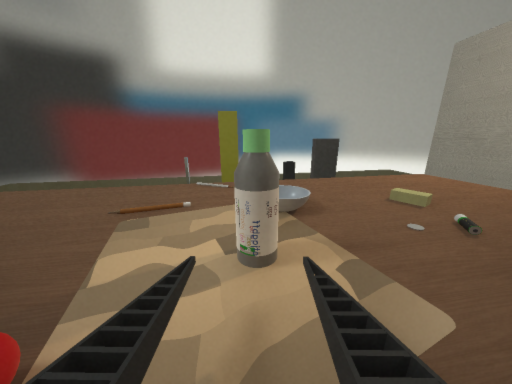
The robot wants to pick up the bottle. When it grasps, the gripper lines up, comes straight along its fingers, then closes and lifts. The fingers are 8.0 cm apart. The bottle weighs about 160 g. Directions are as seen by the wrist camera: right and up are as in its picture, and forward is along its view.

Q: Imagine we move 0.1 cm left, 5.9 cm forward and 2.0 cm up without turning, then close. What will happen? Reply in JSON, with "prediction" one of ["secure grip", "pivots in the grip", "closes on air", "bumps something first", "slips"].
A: {"prediction": "slips"}
